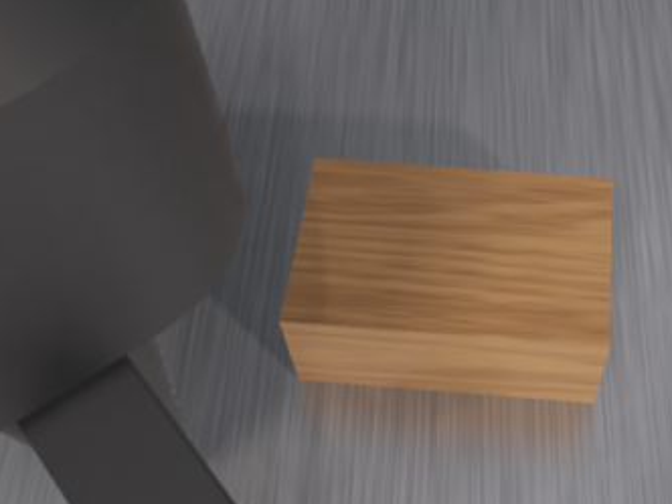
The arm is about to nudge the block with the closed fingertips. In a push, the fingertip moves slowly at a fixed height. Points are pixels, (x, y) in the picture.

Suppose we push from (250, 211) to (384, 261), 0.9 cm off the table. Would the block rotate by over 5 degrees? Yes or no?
No
